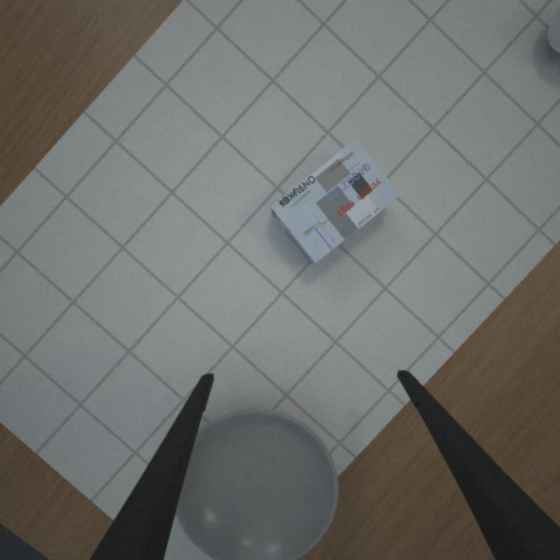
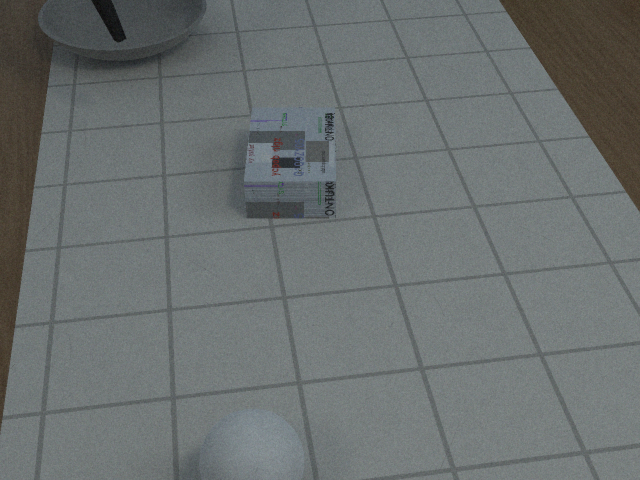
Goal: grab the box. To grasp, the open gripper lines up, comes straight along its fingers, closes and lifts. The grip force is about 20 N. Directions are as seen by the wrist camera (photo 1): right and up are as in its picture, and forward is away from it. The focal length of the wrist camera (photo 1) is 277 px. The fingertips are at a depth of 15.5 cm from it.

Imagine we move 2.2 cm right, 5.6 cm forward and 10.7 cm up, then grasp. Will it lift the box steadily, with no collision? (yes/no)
yes
